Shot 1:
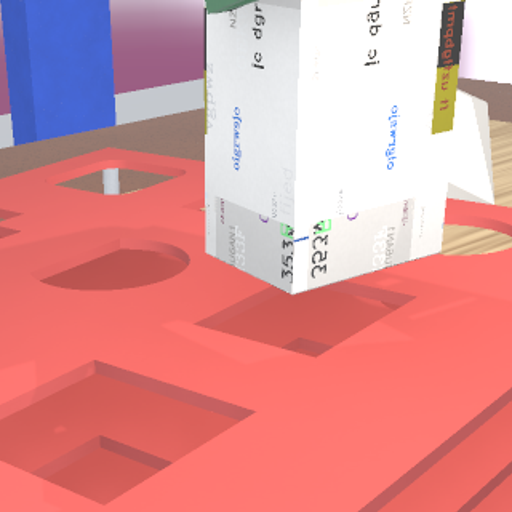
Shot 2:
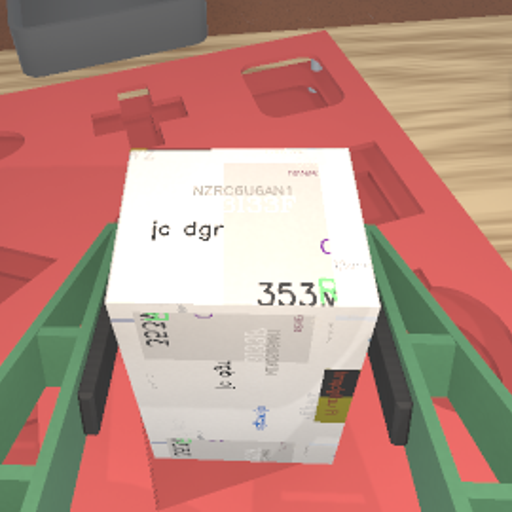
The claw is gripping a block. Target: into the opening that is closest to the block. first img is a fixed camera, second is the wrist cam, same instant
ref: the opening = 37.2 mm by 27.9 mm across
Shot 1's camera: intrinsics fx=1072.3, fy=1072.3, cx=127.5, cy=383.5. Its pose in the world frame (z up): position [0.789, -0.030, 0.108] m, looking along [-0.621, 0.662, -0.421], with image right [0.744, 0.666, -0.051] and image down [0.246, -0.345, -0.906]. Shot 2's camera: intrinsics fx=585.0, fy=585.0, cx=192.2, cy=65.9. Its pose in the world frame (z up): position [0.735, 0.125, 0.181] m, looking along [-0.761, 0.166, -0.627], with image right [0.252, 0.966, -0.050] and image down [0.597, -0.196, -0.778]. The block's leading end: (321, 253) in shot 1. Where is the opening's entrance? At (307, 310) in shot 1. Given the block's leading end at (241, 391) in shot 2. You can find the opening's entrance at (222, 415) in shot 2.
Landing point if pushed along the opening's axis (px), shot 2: (241, 409)
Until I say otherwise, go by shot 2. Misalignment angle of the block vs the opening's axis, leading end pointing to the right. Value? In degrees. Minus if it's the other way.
1
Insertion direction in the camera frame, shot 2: [0.05, 0.78, 0.63]
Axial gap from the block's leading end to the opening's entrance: 10.4 mm
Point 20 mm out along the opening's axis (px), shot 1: (309, 211)
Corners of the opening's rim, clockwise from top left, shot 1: (193, 324), (300, 271), (417, 296), (315, 357)
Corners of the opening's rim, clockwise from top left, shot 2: (133, 378), (275, 337), (321, 457), (157, 511)
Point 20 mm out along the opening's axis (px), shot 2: (220, 377)
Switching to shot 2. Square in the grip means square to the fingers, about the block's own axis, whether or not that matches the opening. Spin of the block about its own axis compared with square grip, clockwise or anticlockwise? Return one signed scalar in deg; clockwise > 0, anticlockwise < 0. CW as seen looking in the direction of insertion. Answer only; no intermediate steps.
0
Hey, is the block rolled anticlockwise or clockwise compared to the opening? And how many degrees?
Clockwise, 17°
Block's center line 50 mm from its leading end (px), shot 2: (239, 274)
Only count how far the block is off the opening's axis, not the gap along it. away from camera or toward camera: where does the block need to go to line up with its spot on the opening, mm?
toward camera, 1.3 mm
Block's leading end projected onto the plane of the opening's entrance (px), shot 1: (320, 303)
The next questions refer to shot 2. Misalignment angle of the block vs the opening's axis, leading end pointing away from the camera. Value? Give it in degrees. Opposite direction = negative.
2
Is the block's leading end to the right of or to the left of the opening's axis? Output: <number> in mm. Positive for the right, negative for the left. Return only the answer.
4.5
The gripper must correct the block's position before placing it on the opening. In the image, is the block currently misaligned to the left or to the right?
To the right
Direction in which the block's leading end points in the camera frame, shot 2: [0.06, 0.75, 0.65]
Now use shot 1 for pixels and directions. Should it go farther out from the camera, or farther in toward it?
Farther in toward the camera, 3.9 mm.
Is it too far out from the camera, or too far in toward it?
Too far out from the camera, 3.9 mm.
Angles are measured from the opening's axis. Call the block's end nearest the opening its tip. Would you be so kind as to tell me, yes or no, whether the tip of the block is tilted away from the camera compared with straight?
Yes
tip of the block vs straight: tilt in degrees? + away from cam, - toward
+2°
